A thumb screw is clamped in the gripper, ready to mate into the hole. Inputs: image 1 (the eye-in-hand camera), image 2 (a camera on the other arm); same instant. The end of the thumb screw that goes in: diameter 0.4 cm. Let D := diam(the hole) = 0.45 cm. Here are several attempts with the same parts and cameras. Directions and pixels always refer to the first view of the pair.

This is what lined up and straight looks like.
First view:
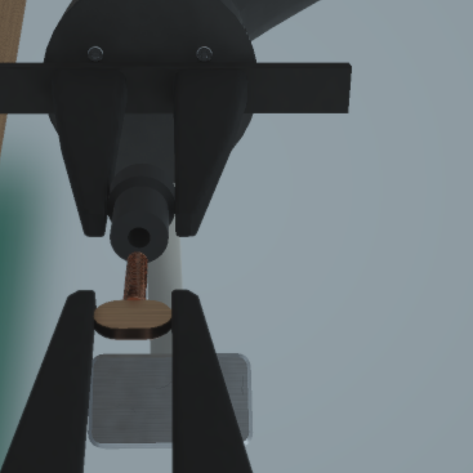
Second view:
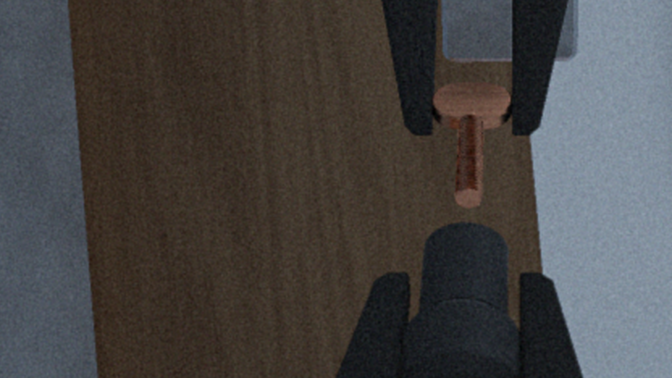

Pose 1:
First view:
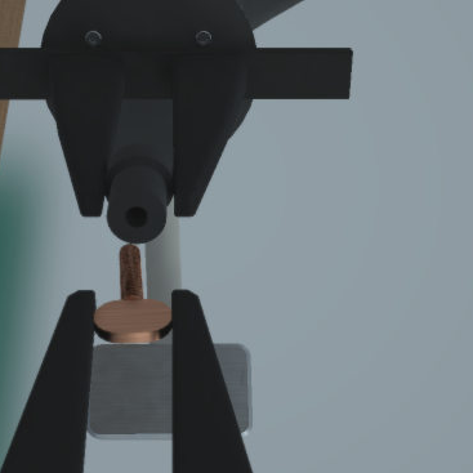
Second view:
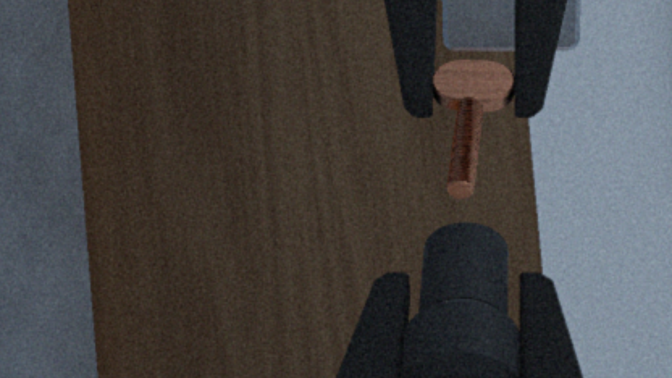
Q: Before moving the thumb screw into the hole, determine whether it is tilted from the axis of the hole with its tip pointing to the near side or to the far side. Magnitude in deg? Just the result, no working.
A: Near side, 6 deg
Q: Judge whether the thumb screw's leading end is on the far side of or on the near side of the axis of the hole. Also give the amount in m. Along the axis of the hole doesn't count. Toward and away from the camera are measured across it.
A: Far side, 0.0034 m
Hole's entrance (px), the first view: (136, 217)
